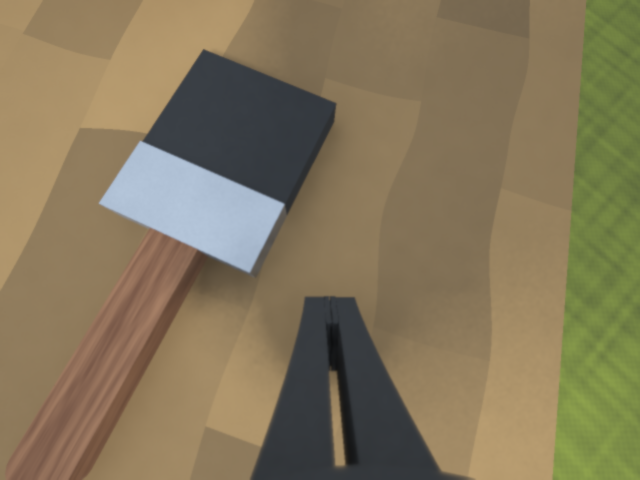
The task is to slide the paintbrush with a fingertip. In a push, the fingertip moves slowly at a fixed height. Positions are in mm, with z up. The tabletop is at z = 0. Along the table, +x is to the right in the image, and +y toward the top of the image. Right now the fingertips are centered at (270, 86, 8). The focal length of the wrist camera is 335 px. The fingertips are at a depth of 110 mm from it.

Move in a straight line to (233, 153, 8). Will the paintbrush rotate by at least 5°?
Yes.

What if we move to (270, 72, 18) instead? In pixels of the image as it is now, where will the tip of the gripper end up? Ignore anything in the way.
(331, 363)
